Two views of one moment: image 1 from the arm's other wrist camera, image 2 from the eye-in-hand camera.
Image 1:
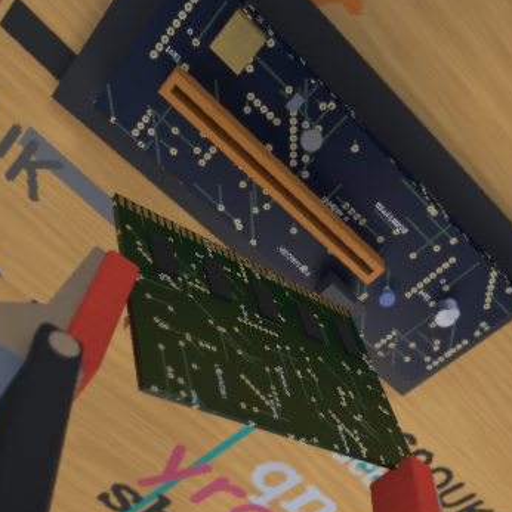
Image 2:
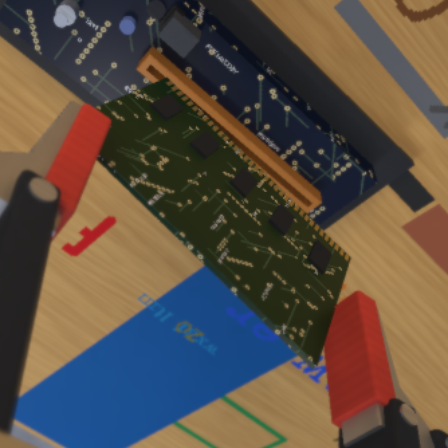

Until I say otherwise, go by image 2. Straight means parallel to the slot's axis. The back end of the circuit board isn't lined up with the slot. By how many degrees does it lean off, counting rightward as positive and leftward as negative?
-16°

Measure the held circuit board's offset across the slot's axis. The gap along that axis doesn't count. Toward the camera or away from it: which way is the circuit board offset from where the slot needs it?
Toward

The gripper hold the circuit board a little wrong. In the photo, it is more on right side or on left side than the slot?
Right side

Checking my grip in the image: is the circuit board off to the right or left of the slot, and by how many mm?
Right, 7.4 mm

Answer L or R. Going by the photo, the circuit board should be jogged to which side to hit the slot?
L

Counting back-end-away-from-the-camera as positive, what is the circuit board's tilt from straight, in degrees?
-14 degrees

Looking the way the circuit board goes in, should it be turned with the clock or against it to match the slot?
With it
